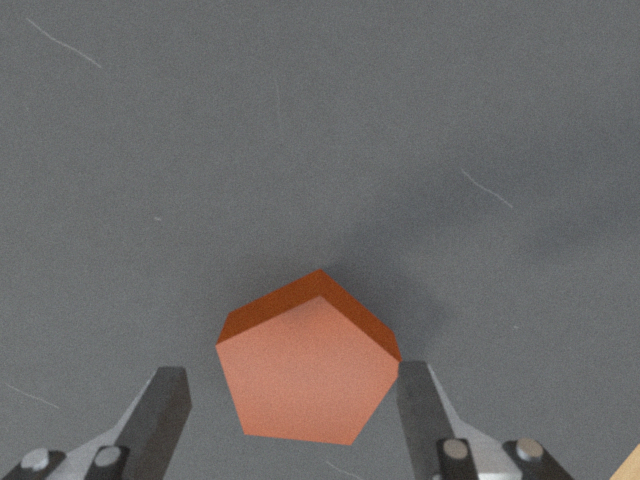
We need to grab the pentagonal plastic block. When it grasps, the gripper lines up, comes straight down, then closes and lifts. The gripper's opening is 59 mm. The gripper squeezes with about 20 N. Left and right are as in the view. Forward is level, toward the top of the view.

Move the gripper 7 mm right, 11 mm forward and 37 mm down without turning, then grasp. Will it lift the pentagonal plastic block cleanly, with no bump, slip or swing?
No

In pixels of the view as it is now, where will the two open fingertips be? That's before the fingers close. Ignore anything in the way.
(236, 289) and (399, 285)

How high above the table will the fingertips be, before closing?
13 mm
